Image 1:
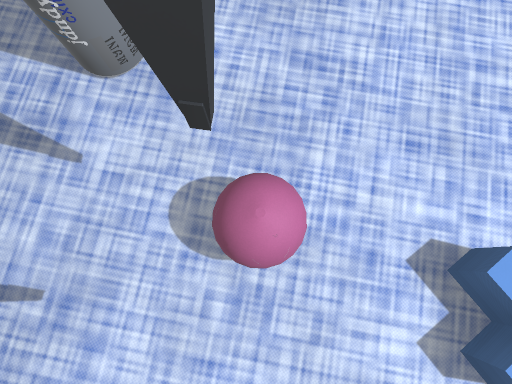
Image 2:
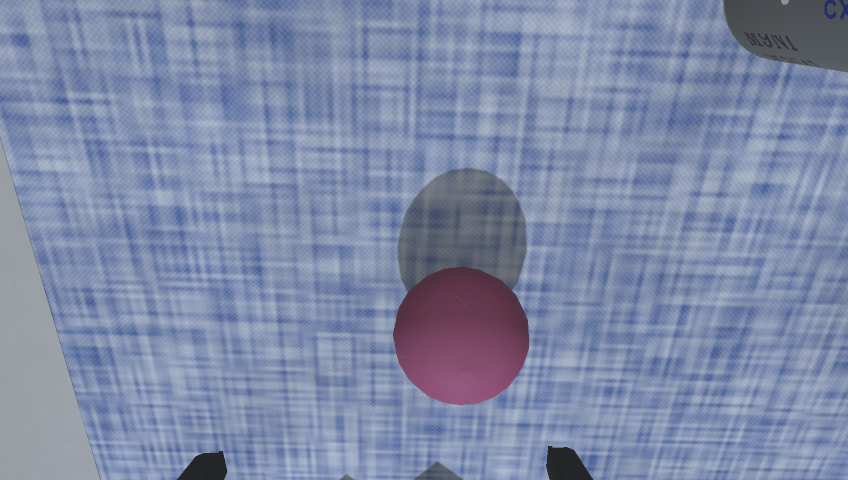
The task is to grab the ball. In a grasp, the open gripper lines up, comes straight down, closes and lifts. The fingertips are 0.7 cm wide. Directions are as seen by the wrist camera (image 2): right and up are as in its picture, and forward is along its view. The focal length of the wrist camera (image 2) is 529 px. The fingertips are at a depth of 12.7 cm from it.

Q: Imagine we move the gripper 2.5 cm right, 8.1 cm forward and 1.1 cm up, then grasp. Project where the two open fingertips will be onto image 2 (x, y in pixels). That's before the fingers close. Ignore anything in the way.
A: [366, 346] and [563, 343]

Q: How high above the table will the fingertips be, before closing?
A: 3.3 cm

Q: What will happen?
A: It's held firmly, and lifts cleanly.
